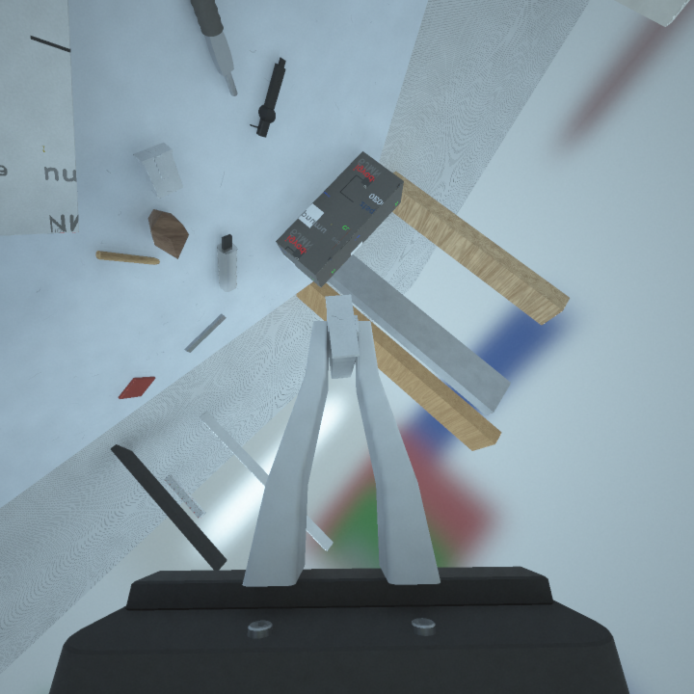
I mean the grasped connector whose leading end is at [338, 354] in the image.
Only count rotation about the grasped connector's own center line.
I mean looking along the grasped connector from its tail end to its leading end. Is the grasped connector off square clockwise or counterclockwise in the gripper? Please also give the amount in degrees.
6.6° counterclockwise

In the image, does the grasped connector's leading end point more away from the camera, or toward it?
away
